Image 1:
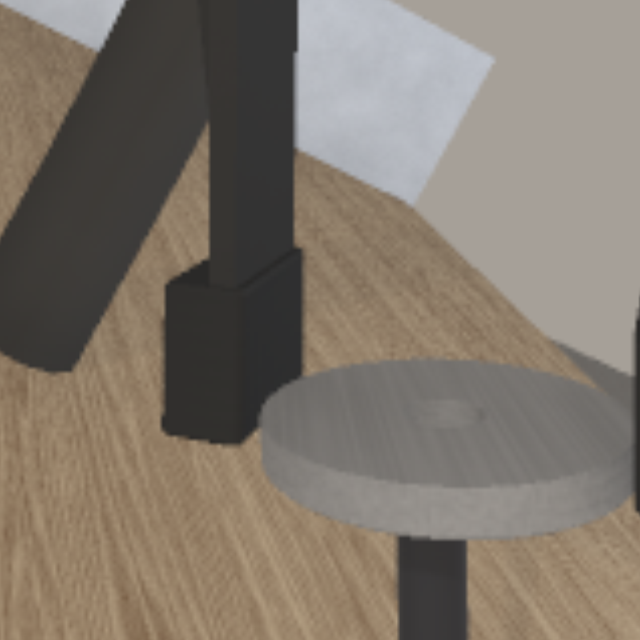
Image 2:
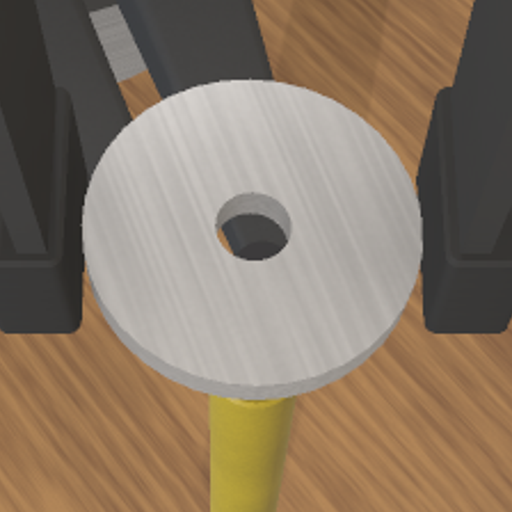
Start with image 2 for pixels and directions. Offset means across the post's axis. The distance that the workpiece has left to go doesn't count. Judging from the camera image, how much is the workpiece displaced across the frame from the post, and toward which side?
1.6 mm toward the left
